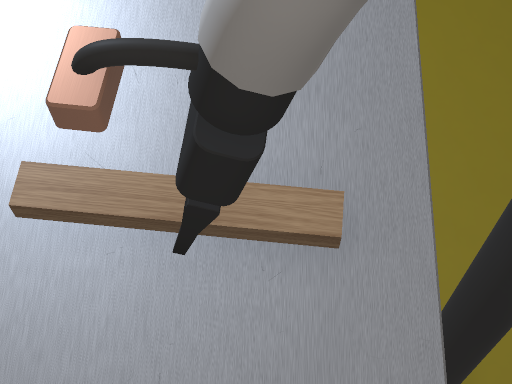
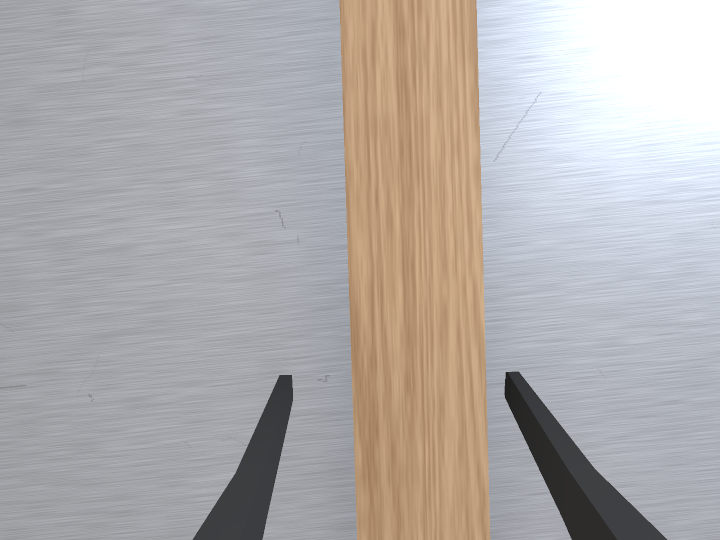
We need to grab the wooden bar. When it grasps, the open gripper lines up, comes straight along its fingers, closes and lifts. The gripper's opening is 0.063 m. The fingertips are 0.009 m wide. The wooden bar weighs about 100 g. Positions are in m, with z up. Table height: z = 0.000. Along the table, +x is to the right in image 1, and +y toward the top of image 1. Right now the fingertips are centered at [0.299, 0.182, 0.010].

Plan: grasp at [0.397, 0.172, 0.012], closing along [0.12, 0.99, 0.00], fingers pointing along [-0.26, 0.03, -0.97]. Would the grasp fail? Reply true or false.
false
